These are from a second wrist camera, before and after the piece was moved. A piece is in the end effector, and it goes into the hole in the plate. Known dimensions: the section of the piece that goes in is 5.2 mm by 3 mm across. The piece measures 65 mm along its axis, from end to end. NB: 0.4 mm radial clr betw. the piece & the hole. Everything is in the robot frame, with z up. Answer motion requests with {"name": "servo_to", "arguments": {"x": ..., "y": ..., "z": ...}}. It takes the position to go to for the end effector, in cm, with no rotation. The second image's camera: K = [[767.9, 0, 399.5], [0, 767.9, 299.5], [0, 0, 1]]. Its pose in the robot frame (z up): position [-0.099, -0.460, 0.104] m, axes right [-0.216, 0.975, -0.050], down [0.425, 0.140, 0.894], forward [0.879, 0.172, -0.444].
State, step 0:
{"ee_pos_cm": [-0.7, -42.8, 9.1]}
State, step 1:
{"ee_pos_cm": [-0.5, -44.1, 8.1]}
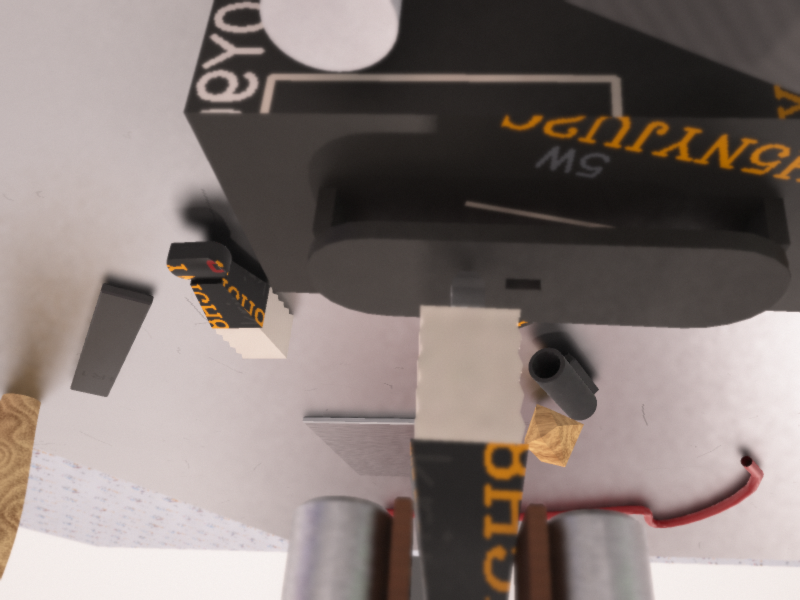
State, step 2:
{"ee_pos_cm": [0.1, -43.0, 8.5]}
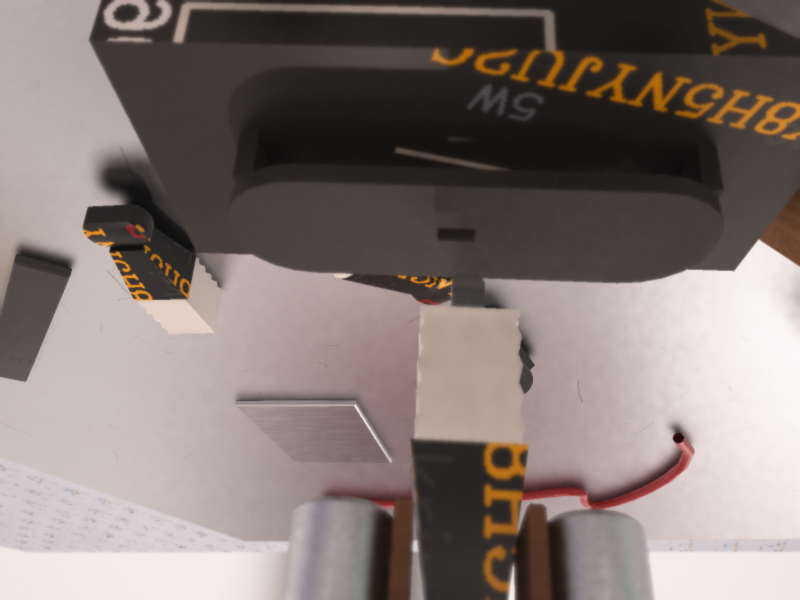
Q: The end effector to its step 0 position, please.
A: {"name": "servo_to", "arguments": {"x": -0.7, "y": -42.8, "z": 9.1}}
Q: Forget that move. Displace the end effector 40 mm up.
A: {"name": "servo_to", "arguments": {"x": 0.1, "y": -43.0, "z": 12.5}}
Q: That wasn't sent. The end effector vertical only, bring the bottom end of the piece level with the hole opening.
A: {"name": "servo_to", "arguments": {"x": 0.1, "y": -43.0, "z": 8.0}}
